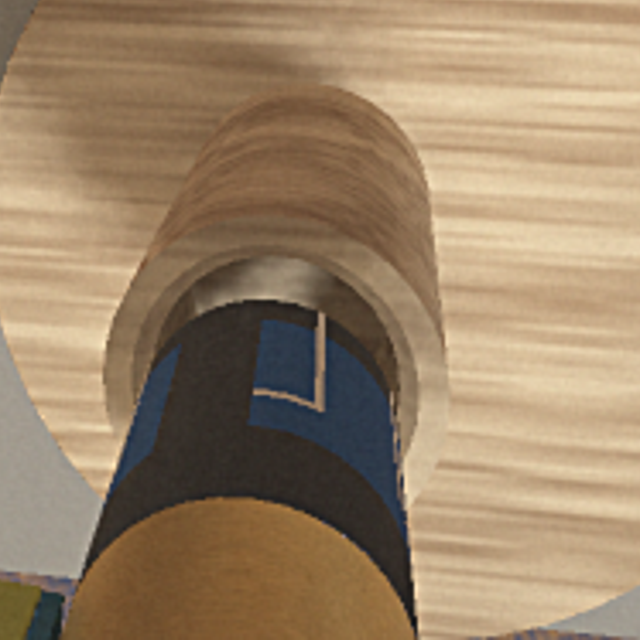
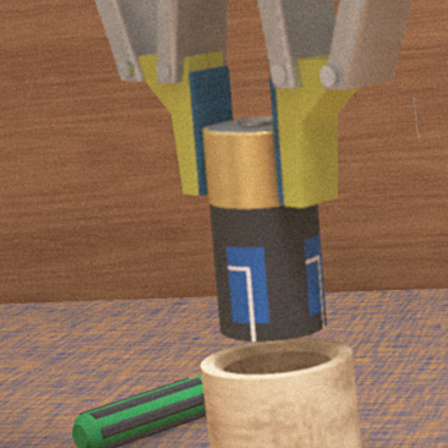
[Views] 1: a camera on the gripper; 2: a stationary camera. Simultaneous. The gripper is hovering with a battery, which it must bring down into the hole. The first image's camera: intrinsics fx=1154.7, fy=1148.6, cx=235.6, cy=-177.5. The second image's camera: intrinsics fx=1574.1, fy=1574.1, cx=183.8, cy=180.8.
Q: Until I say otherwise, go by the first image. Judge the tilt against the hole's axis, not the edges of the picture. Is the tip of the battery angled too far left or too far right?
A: Too far left
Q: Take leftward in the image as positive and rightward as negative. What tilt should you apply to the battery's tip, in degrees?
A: -2.6°
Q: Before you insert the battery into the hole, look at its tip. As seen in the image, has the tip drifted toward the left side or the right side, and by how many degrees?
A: The left side, 2.6 degrees
